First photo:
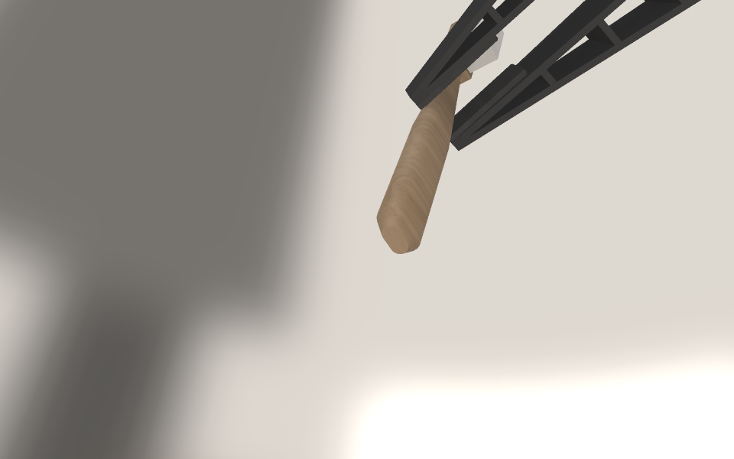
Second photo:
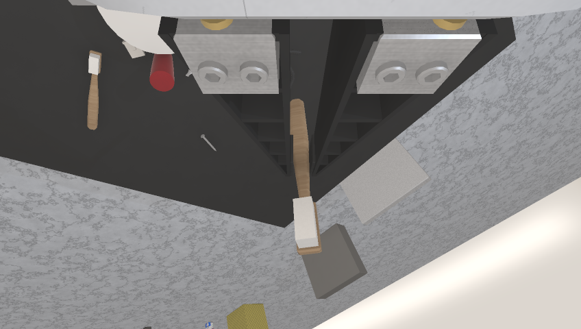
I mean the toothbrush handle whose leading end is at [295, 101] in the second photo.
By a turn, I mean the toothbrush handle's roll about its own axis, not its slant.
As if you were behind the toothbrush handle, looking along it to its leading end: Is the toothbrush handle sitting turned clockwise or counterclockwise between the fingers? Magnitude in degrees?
Counterclockwise, 11 degrees
